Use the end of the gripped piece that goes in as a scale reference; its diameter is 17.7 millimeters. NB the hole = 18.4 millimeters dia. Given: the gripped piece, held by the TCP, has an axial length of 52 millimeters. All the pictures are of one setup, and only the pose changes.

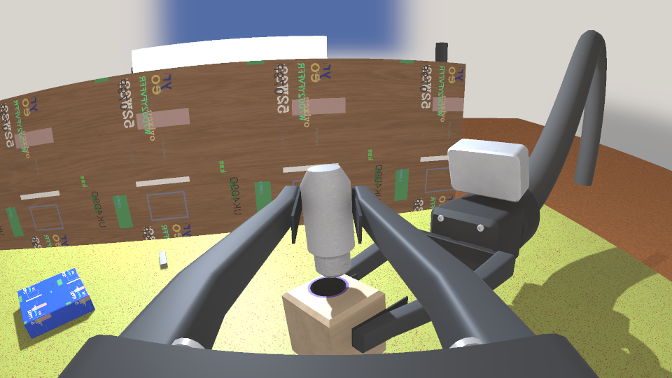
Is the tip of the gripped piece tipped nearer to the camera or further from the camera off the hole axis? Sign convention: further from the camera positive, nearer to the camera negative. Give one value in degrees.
-1
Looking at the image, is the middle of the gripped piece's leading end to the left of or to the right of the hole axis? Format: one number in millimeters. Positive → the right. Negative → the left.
3.5
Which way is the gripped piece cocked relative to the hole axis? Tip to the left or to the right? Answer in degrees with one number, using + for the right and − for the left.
0

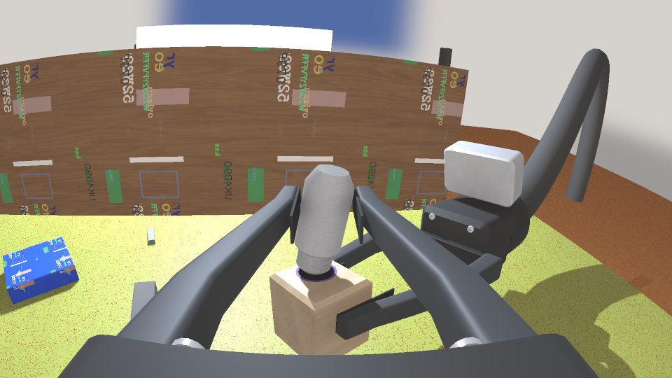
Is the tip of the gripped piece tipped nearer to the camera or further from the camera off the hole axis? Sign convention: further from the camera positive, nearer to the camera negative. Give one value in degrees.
5
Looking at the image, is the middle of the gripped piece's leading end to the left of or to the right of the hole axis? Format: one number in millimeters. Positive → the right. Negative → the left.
-1.9
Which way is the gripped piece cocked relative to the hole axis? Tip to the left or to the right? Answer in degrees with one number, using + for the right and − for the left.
-11

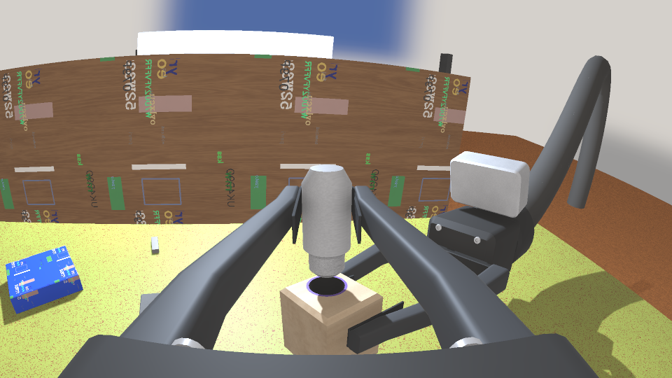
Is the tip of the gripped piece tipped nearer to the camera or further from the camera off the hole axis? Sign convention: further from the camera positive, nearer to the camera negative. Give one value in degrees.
0
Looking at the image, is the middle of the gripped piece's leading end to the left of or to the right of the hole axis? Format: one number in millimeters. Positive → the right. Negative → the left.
0.0
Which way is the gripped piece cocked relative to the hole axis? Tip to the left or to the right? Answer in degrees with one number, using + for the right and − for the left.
0

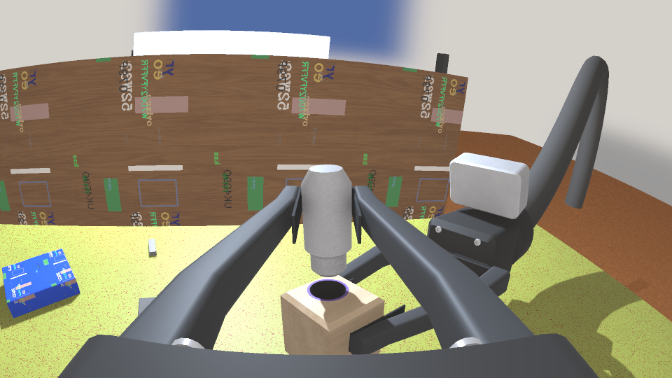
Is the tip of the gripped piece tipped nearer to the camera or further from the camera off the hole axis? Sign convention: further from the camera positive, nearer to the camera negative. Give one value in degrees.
1
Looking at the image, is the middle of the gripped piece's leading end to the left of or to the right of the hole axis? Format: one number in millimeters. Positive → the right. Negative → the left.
0.5
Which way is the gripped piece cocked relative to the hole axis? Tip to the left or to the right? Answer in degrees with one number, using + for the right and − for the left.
2

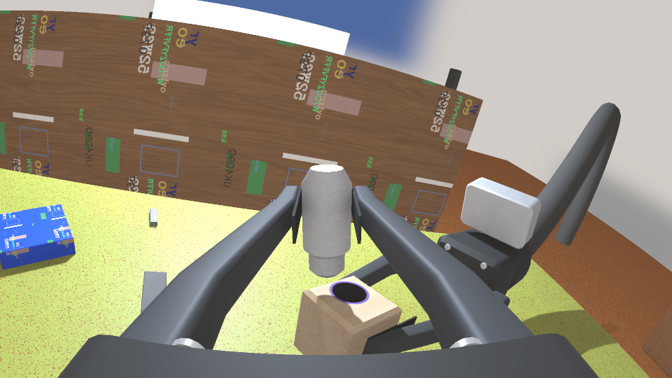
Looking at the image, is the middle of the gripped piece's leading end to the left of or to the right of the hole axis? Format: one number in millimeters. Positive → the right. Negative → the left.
-13.4
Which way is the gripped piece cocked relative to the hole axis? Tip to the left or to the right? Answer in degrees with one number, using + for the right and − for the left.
10

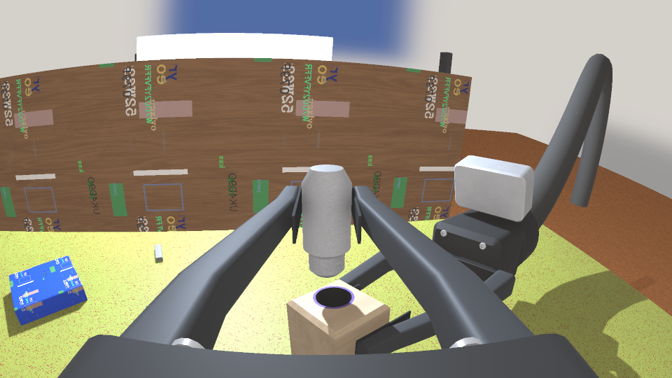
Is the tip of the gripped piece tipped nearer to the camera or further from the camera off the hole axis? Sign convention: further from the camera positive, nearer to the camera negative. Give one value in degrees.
0
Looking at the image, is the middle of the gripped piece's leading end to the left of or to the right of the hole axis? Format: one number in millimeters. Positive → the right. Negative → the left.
-3.2
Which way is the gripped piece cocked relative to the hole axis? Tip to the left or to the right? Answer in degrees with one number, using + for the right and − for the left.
-1

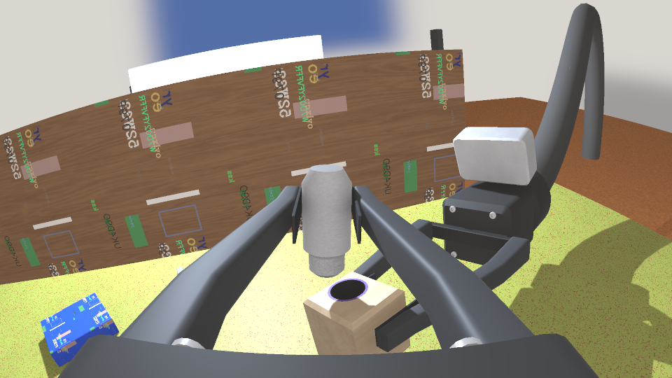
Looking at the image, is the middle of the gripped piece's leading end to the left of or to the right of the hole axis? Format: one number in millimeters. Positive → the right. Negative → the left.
-8.4
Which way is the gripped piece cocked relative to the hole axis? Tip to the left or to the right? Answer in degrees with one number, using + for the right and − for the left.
-11

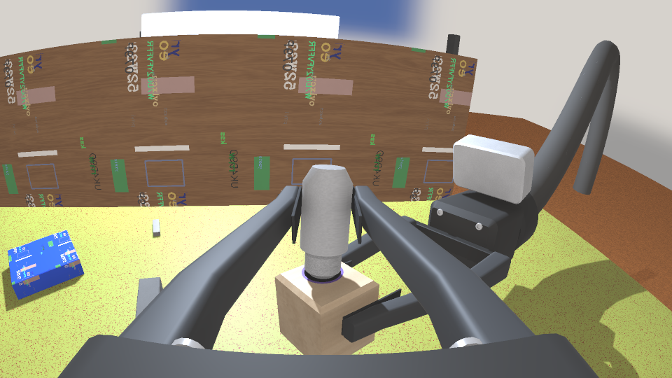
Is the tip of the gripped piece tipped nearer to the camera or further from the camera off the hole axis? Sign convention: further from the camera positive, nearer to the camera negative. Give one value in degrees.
-7
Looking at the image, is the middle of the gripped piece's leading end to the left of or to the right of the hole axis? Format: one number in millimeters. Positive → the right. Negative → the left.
-0.1
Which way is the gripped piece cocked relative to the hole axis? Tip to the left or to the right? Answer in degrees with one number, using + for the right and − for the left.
-4
